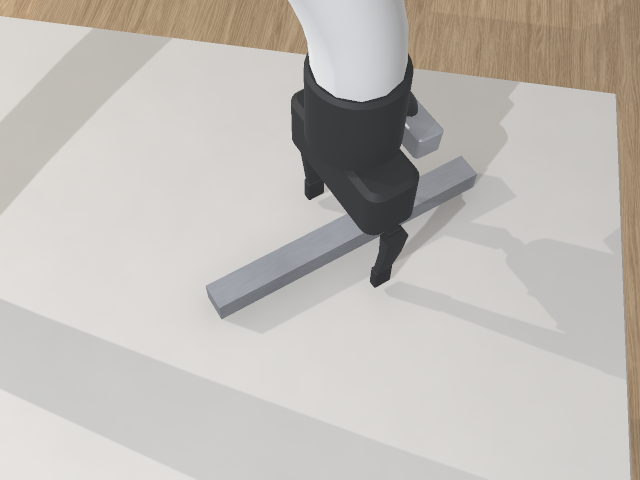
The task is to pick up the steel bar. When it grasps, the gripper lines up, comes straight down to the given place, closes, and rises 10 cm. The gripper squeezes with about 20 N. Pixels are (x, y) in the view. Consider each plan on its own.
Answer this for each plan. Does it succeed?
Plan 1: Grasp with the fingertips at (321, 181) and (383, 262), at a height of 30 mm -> No
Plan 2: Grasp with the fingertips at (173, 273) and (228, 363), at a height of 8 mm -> No
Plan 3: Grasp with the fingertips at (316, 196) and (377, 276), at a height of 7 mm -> Yes
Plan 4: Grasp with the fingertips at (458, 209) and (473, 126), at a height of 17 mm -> No
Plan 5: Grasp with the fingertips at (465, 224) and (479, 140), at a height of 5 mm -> No
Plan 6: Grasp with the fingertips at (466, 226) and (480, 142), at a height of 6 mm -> No
